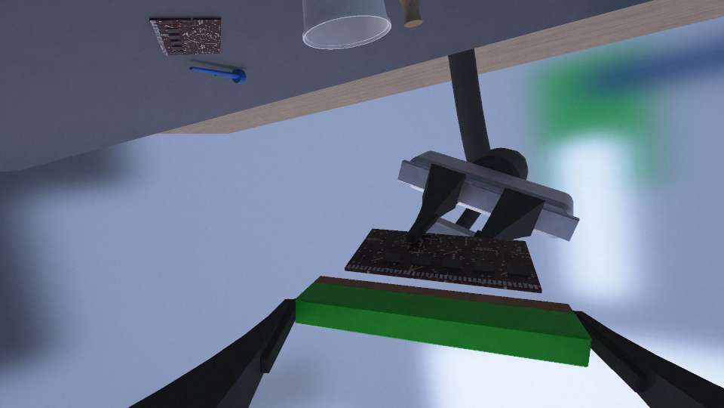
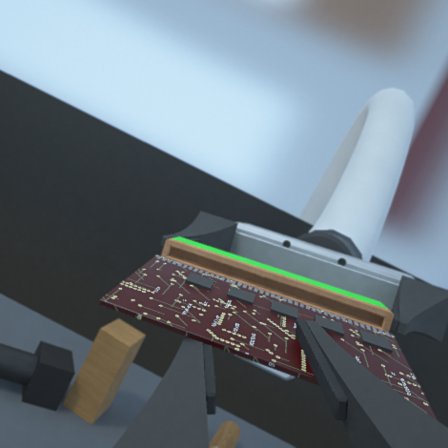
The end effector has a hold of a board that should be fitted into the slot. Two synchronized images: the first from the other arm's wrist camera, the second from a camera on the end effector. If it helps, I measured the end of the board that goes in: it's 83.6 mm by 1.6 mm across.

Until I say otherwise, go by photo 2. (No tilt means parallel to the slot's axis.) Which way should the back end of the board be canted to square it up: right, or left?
It should be canted right.
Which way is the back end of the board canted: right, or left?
It's canted left.
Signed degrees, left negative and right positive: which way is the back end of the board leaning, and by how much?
-2°
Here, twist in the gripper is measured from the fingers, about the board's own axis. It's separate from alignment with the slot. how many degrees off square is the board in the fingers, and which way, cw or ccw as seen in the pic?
14° cw
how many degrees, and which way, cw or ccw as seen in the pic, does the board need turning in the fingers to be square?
14° ccw
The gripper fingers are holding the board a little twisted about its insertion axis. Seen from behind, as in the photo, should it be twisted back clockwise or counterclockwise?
Counterclockwise
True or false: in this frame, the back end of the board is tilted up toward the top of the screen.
False
